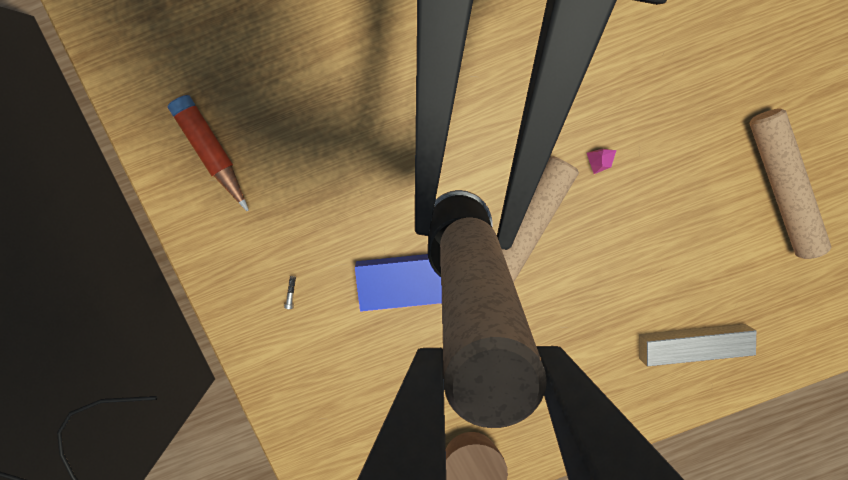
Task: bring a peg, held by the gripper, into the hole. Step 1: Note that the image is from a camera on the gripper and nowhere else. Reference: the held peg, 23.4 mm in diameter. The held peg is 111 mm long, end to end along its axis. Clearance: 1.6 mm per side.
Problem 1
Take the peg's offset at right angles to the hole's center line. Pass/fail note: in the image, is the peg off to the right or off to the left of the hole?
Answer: Off to the right
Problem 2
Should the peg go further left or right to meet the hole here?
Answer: left
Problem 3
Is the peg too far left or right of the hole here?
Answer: right
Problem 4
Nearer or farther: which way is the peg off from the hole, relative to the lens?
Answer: Nearer
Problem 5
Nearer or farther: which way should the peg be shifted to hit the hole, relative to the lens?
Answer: Farther
